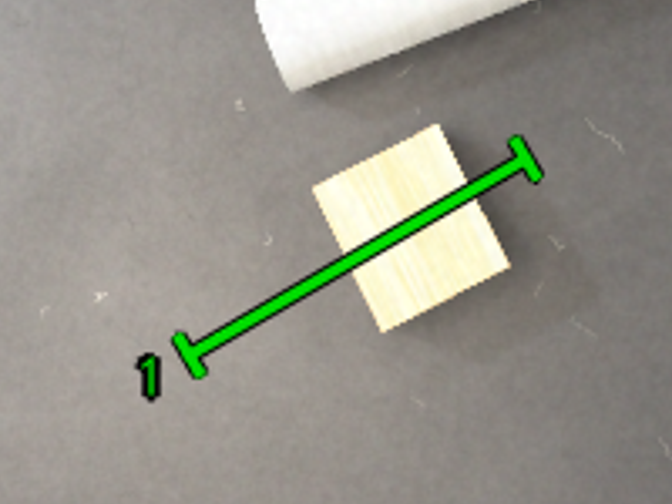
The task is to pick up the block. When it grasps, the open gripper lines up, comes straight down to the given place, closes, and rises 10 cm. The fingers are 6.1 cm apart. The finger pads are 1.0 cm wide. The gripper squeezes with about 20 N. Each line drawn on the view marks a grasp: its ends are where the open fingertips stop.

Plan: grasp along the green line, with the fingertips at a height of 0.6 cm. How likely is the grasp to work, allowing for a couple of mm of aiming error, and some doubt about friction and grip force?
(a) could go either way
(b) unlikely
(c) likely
c
